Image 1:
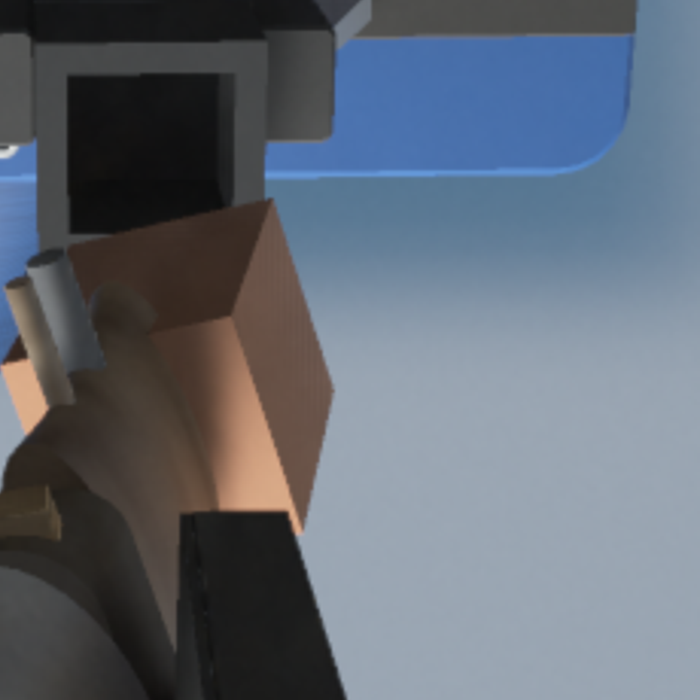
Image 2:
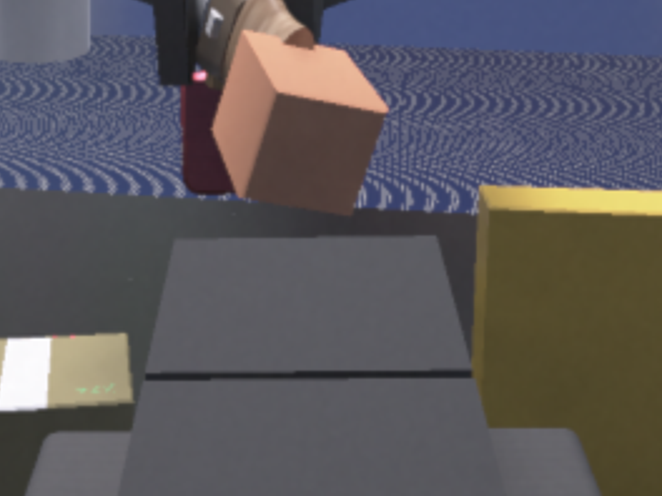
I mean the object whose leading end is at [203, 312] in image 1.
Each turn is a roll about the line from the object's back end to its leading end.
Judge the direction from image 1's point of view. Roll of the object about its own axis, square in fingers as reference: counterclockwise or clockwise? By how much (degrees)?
18.5 degrees counterclockwise
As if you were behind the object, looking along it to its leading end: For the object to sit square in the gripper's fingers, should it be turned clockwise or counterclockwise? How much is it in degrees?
18.5 degrees clockwise
